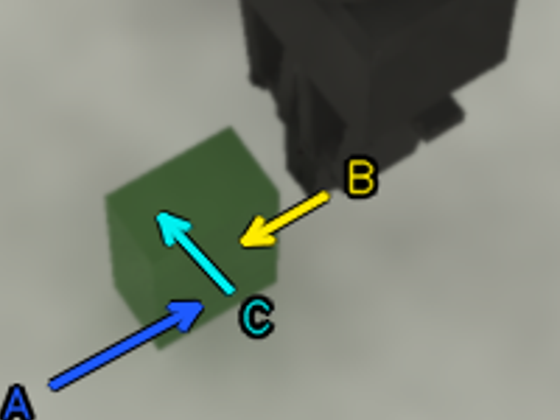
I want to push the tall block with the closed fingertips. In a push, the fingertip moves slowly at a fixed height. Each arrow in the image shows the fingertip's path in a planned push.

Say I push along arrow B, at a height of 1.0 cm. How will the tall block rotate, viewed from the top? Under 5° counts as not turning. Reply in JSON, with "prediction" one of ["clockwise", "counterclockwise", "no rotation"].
{"prediction": "no rotation"}

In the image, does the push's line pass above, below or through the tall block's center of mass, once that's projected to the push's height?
Through it

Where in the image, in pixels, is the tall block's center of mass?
(193, 240)

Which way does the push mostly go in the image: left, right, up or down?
left
